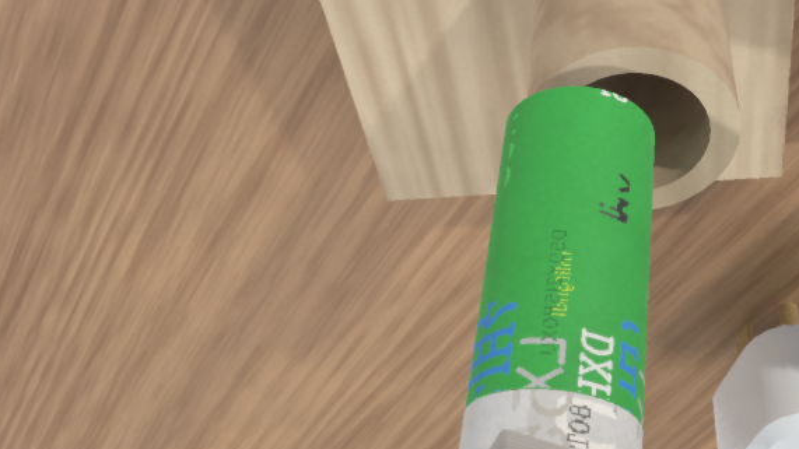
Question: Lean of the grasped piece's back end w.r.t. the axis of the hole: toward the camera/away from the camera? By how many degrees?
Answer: away, 11 deg
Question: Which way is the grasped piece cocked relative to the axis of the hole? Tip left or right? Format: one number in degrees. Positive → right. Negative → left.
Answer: 3
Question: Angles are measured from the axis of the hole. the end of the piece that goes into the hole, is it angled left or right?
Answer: right
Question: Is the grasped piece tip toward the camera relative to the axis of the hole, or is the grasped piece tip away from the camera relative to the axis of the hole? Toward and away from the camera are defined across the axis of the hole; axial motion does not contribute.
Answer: toward
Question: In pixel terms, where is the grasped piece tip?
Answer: (579, 133)
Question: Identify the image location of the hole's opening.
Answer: (631, 135)
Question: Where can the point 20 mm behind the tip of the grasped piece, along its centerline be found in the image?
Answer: (566, 274)
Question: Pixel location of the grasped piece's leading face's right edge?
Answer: (654, 136)
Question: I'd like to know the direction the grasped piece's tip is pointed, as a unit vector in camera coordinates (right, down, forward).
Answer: [0.11, -0.84, 0.52]
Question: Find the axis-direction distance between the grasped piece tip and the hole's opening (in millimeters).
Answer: 3.0 mm
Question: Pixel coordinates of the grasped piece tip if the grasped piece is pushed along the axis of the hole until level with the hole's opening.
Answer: (580, 118)
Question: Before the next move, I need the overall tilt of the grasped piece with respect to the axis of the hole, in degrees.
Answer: 11 deg
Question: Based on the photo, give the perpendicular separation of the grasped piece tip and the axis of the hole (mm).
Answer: 7.1 mm
